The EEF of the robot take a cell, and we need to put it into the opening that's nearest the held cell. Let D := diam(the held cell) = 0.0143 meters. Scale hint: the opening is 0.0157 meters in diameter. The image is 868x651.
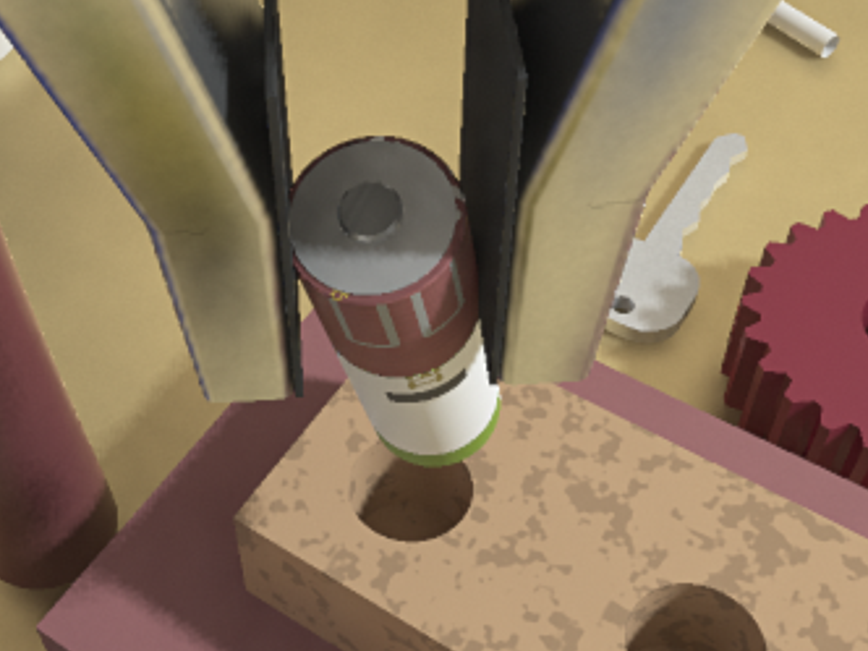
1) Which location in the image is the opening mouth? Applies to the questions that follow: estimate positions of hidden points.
(410, 487)
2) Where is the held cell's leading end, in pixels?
(434, 403)
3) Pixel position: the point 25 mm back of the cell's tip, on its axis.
(408, 326)
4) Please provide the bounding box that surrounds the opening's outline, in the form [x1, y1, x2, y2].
[347, 435, 472, 542]
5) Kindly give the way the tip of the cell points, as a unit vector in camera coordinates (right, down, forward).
[0.22, 0.35, 0.91]
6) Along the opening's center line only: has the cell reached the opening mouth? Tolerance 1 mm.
No
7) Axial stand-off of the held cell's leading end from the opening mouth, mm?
24 mm
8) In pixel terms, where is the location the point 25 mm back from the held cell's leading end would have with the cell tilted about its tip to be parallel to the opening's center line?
(439, 252)
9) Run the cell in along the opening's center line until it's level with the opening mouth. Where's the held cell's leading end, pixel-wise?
(430, 517)
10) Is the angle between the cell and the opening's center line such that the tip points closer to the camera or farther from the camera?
Farther
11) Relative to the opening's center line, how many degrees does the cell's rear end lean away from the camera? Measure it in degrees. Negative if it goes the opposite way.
-18.7
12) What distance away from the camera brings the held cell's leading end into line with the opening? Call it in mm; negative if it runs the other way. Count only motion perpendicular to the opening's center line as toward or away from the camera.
4
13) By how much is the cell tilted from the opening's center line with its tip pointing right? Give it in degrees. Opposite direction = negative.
6.3
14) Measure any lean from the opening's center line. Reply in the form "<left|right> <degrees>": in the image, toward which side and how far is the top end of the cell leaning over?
left 6.3
